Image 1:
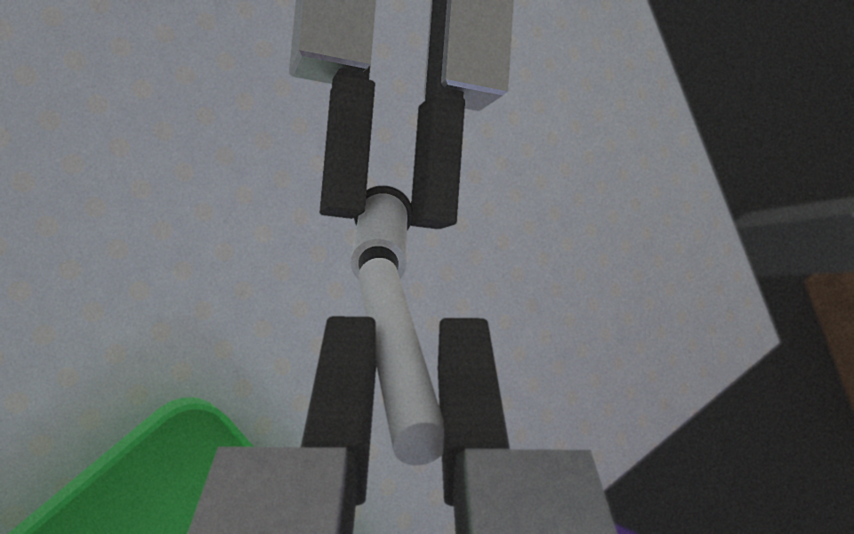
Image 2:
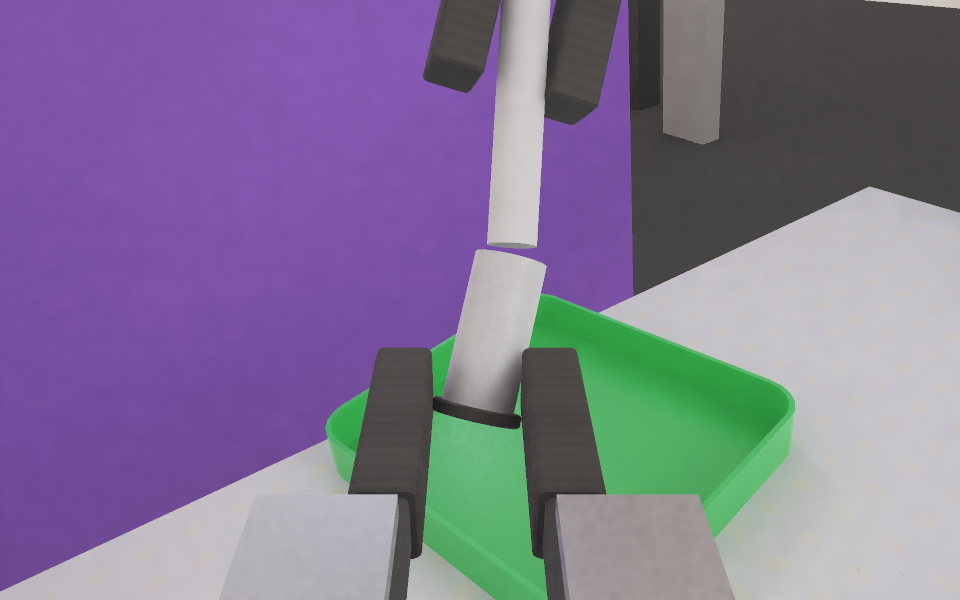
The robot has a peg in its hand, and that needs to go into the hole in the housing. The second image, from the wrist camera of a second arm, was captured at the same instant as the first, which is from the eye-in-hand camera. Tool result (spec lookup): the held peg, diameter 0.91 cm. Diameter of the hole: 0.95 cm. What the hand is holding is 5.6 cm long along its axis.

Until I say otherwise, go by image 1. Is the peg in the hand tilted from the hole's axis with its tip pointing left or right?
Left
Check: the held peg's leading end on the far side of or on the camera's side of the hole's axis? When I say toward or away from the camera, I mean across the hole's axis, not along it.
Far side
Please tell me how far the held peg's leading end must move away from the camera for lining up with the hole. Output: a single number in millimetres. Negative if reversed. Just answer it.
-1.5
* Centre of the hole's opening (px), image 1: (378, 263)
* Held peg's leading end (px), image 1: (378, 275)
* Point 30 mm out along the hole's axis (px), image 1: (371, 337)
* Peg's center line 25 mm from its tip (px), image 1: (393, 336)
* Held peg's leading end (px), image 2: (511, 245)
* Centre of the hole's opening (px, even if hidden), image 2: (511, 259)
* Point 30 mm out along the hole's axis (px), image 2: (546, 101)
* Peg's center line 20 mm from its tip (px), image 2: (518, 137)
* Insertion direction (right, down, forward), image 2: [-0.22, 0.97, -0.09]
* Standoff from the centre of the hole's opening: 2.7 mm
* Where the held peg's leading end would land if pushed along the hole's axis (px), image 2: (508, 259)
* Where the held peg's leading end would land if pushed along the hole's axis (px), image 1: (378, 269)
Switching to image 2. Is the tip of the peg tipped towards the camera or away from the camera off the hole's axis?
Away
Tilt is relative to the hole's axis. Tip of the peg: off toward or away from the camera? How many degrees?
Away, 2.6°
